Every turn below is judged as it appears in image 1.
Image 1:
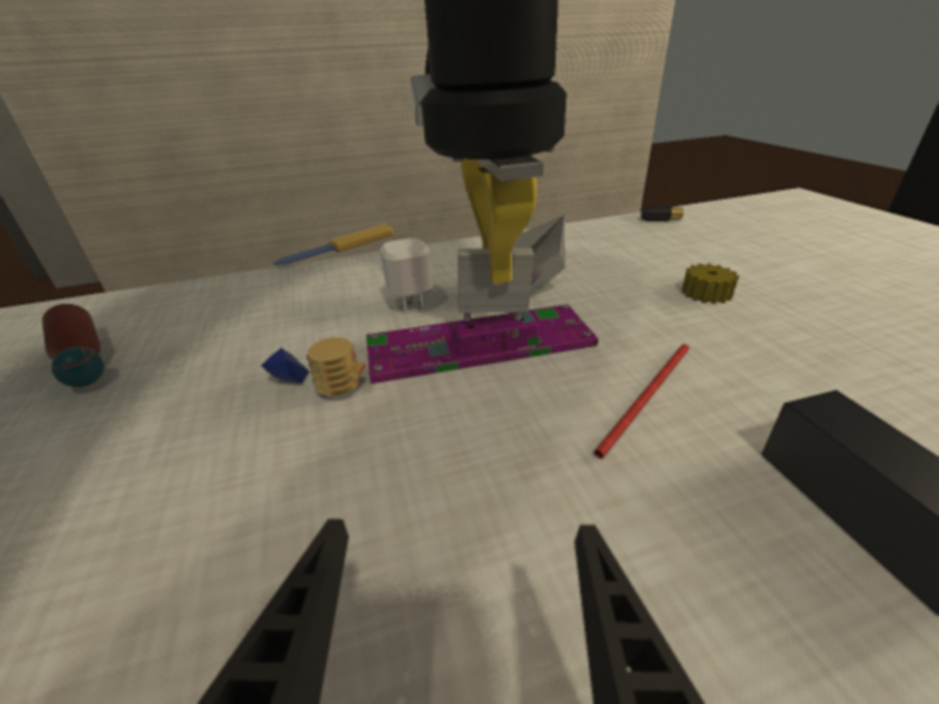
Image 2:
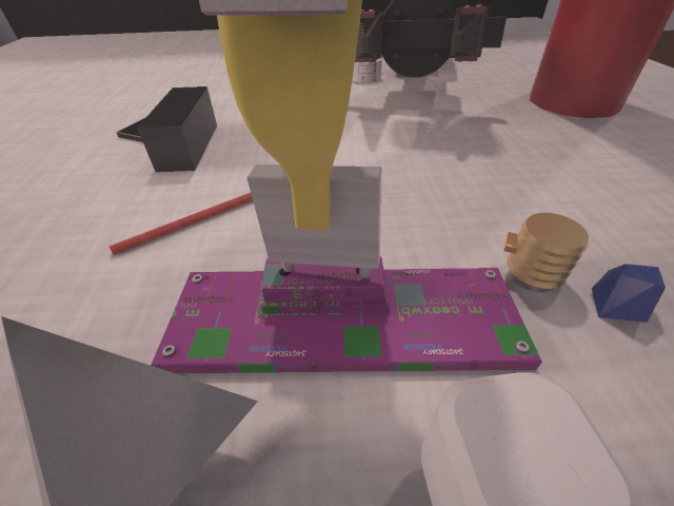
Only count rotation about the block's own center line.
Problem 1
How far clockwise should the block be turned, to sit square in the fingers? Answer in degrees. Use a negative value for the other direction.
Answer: -10

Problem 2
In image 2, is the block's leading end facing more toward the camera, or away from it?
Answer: away
